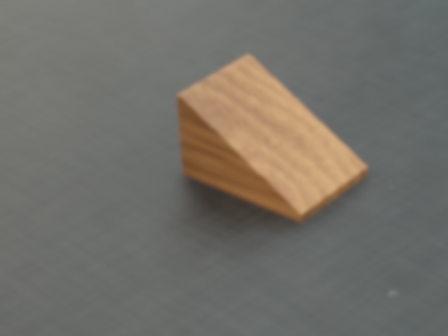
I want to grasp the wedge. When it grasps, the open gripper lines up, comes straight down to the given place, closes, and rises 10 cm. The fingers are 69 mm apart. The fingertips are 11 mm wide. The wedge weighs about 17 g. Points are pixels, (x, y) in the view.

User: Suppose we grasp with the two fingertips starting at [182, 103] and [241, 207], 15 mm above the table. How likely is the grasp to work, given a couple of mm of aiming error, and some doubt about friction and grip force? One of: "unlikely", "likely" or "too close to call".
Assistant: unlikely
